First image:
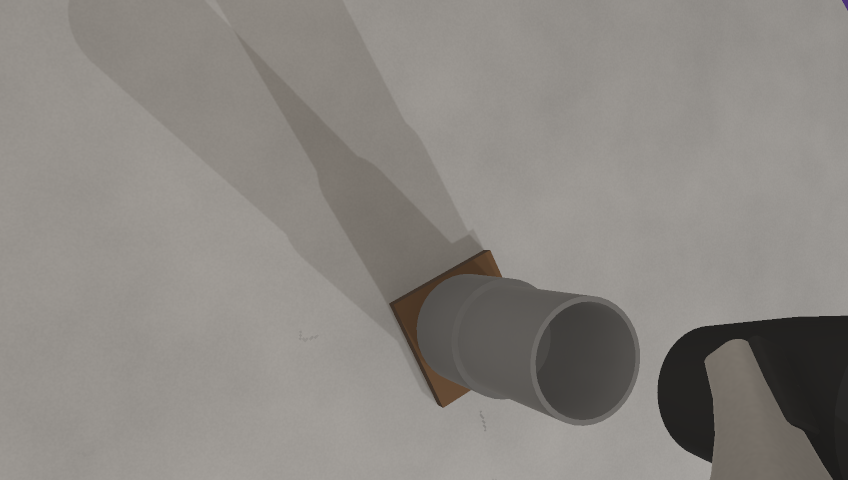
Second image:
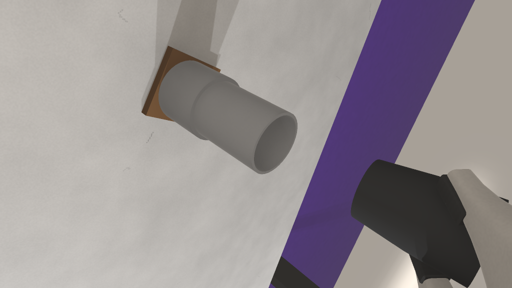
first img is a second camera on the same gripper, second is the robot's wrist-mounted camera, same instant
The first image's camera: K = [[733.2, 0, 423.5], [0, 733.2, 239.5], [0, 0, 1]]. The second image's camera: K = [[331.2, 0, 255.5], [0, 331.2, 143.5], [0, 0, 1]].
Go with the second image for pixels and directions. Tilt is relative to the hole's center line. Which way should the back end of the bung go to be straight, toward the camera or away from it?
Away from the camera, by 2°.

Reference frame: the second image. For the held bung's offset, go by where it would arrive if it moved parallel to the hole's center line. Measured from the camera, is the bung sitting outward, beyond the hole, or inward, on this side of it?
Inward

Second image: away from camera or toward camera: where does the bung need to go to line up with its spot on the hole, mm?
away from camera, 3.2 mm

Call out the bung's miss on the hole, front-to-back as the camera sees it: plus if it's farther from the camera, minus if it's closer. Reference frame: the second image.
-3.2 mm

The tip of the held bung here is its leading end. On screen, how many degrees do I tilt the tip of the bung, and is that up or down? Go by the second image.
5°, up

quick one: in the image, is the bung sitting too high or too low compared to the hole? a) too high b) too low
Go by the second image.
a

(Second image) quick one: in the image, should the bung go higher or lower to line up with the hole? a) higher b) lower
b

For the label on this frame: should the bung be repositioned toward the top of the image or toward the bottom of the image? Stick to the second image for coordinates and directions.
Bottom
